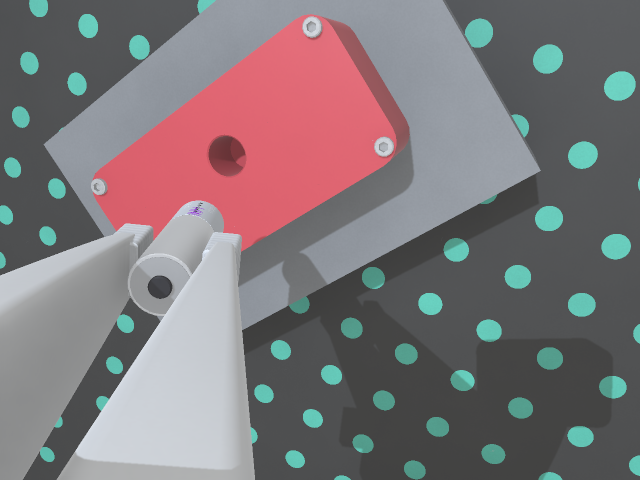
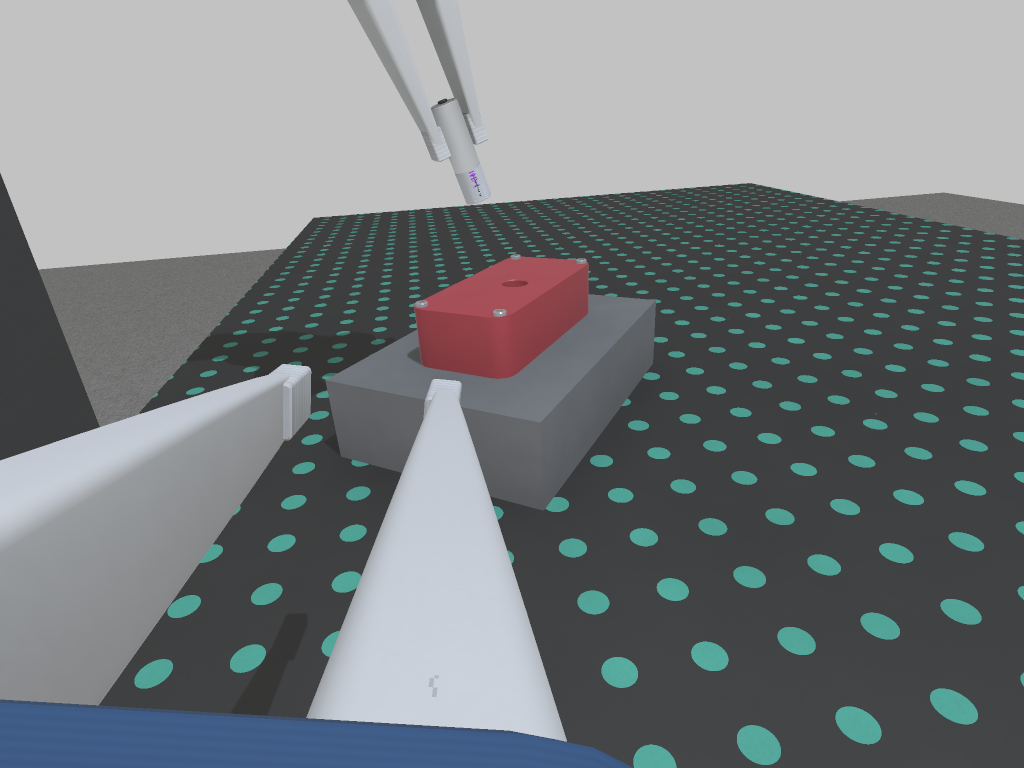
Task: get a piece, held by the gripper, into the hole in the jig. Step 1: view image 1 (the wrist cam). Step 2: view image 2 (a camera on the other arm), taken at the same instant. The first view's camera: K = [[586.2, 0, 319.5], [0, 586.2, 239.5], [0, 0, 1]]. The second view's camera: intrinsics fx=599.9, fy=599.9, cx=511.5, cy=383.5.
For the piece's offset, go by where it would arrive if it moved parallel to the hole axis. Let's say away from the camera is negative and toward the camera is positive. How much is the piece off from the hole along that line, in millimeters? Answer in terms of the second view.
-6.0 mm
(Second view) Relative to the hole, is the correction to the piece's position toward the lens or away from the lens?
Toward the lens
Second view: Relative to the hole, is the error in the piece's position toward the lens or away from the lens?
Away from the lens
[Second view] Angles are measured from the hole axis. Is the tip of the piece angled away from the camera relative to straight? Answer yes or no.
yes
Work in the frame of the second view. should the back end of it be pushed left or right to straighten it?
right
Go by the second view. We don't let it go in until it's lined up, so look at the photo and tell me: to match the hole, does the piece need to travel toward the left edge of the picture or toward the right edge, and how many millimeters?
Toward the right edge, 16.7 mm
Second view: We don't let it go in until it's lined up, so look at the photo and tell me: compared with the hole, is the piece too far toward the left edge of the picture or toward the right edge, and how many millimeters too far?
Toward the left edge, 16.7 mm
